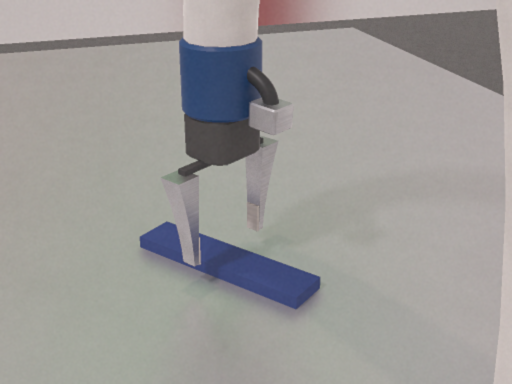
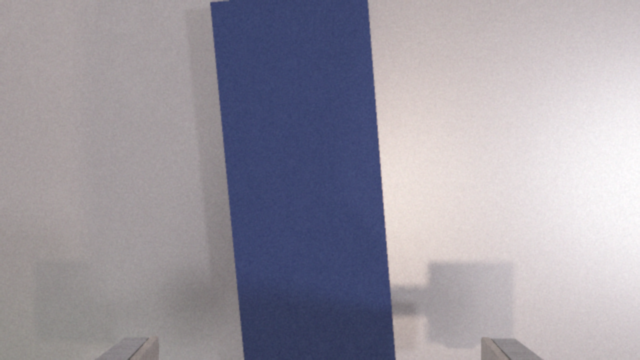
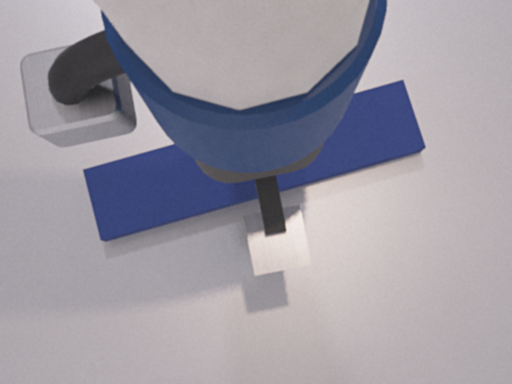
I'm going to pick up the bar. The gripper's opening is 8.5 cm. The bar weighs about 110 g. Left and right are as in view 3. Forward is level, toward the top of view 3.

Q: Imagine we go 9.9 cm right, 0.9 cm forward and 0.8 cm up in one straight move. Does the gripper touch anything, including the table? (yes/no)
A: no
